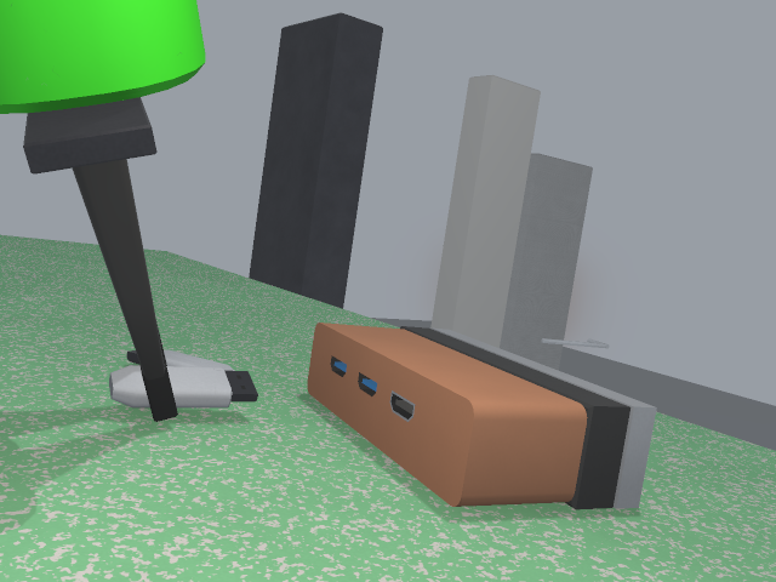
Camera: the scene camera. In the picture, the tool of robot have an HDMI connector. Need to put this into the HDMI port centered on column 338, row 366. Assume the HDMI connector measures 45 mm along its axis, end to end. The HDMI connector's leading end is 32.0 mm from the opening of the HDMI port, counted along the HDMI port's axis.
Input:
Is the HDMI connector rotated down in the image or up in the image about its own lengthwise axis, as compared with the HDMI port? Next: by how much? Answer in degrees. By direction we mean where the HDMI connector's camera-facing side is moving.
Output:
Down, 19°
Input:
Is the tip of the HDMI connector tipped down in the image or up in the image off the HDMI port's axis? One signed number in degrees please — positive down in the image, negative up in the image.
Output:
-1
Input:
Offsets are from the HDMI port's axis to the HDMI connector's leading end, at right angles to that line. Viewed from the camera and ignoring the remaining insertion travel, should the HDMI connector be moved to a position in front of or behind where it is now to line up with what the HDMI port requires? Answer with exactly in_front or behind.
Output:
behind
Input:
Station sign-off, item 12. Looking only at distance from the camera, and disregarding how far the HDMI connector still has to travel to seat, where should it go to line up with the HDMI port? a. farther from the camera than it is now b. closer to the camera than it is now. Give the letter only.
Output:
a
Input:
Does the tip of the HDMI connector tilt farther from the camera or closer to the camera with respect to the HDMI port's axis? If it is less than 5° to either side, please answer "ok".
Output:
ok
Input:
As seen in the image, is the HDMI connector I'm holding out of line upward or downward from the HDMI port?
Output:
downward
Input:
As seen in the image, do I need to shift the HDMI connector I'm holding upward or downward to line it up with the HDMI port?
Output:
upward
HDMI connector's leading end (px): (252, 388)
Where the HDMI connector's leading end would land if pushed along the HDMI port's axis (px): (340, 391)
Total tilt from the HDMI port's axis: 2°
